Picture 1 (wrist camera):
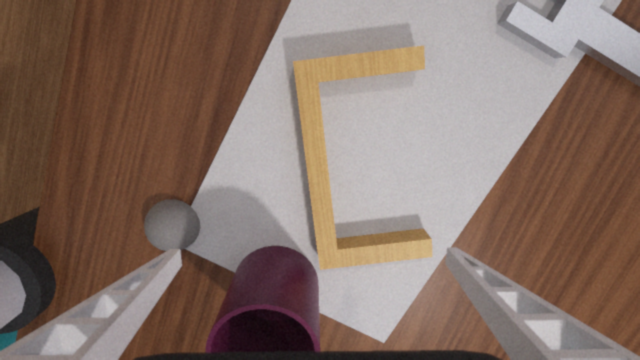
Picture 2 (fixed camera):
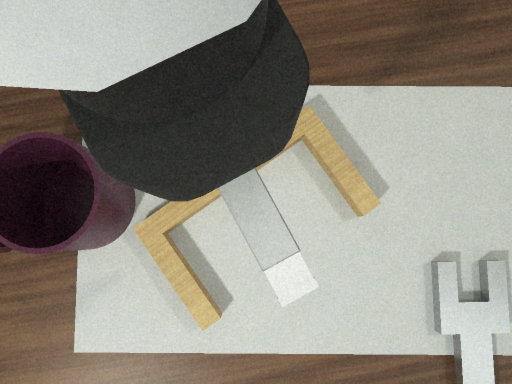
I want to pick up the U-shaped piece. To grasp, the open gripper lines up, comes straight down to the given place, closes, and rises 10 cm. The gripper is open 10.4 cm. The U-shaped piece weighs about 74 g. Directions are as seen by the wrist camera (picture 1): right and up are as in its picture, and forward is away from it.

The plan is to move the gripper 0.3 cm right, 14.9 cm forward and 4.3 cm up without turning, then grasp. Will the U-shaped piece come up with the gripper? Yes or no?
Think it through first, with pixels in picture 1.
Open fingertips: (256, 164) and (384, 163)
Their height above the table: 1.0 cm
Way in: clear.
The fingers overlap it by 1.3 cm from their tips.
Width at the pads: 1.6 cm
Once gripped, the pads press on it about 5° from head-on.
Weight: about 74 g
Center of mass: (345, 165), 2.3 cm horizontally from the middle of where it's gripped
The pads can hold that.
Answer: Yes

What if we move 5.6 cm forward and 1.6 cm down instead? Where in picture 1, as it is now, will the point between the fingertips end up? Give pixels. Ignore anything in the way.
(315, 262)

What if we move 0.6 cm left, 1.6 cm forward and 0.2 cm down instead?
(300, 254)
